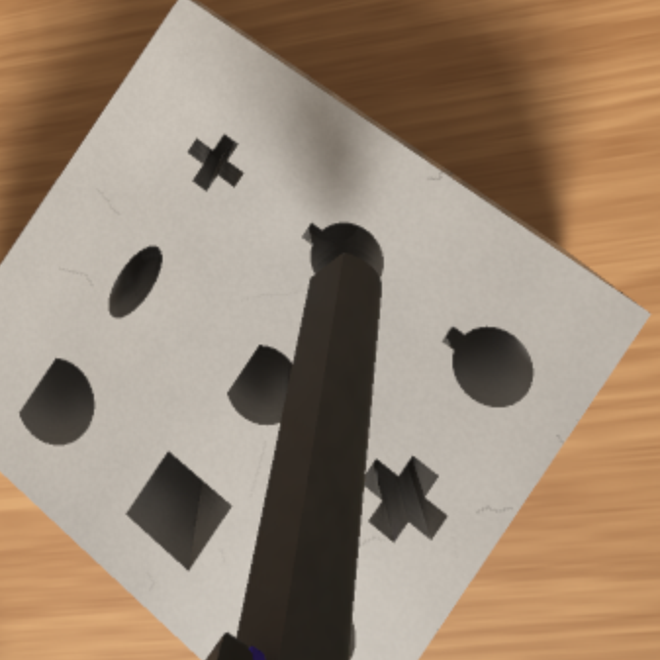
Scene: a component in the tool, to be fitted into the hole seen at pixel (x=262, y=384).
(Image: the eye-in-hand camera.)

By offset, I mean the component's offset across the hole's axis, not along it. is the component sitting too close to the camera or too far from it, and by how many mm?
too close to the camera, 21.2 mm
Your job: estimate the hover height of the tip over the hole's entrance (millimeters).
9.9 mm
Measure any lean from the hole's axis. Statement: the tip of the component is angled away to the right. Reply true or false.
true
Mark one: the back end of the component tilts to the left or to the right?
left
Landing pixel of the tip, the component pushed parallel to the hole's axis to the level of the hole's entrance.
(337, 254)
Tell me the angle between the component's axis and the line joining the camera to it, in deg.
53°
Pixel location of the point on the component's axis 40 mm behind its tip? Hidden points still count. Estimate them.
(292, 618)
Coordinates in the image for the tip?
(344, 277)
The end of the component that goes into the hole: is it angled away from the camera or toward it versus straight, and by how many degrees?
Toward the camera, 32°
